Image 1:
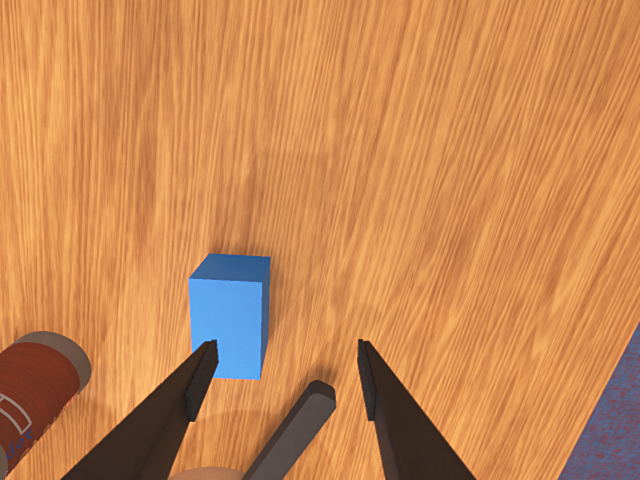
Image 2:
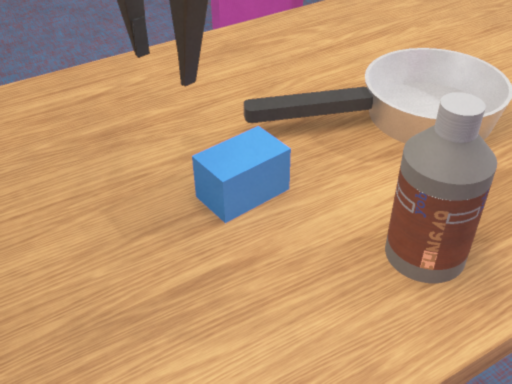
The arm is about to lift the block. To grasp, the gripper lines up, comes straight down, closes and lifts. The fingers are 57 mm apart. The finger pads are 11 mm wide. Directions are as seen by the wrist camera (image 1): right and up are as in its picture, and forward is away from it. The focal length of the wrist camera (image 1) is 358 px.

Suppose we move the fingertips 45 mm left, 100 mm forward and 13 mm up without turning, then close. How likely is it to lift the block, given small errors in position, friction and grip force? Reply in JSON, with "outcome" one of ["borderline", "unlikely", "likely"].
{"outcome": "likely"}

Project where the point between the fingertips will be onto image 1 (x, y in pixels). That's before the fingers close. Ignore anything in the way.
(235, 286)

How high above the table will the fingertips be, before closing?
18 mm

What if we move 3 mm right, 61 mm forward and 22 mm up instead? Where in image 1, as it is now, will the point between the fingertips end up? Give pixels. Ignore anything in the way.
(303, 280)

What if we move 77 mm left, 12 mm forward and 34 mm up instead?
(117, 265)

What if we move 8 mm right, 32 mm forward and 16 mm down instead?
(310, 363)
